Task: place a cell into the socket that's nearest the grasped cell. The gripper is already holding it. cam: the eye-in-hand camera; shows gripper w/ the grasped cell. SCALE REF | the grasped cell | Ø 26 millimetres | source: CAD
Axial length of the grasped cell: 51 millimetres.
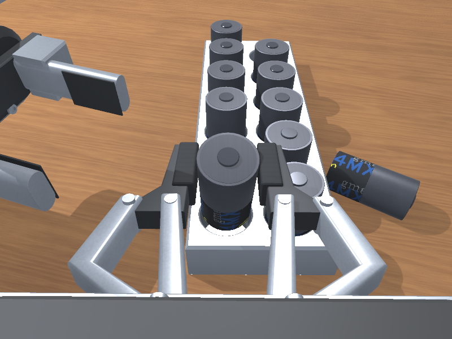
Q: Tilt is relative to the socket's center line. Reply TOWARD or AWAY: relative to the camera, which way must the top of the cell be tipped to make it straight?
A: AWAY
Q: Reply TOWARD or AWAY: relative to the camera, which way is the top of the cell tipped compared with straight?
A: TOWARD
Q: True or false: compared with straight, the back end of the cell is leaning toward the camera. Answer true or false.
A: true
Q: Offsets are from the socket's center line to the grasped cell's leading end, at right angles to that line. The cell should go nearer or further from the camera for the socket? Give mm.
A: Nearer, 1 mm.
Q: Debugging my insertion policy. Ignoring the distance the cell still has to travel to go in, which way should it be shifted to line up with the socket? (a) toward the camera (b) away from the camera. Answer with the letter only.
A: a
